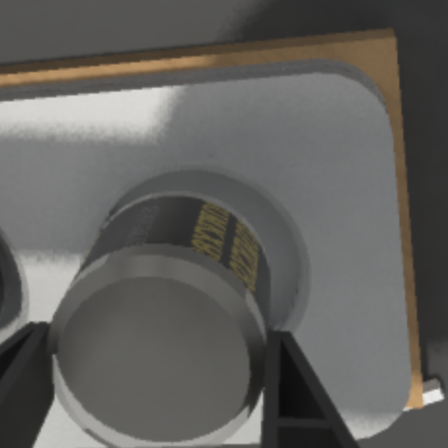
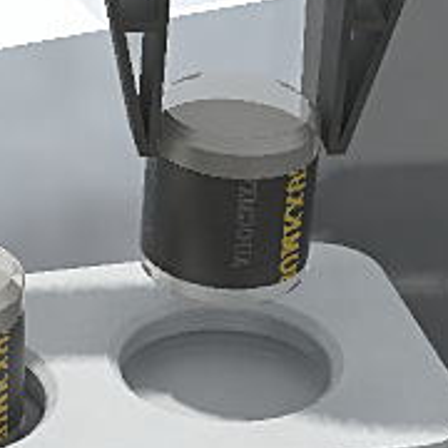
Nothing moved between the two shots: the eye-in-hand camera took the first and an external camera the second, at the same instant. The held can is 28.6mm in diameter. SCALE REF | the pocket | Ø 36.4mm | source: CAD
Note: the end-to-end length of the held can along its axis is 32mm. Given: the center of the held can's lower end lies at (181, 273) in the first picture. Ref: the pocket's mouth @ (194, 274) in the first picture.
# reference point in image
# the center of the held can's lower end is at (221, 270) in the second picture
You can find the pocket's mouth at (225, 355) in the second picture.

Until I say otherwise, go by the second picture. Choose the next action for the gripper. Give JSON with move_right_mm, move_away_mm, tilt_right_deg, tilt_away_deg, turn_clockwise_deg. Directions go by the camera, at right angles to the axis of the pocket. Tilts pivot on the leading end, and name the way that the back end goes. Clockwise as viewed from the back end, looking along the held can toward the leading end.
{"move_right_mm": 1.3, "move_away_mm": -5.6, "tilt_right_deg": -2, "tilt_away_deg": -1, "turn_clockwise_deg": 0}
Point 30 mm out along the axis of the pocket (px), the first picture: (164, 354)
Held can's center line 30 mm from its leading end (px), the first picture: (155, 360)
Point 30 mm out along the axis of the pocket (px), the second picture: (232, 203)
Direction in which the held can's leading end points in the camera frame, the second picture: [-0.04, 0.91, 0.42]
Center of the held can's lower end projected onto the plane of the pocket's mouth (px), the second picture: (219, 338)
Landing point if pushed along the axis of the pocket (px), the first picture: (192, 243)
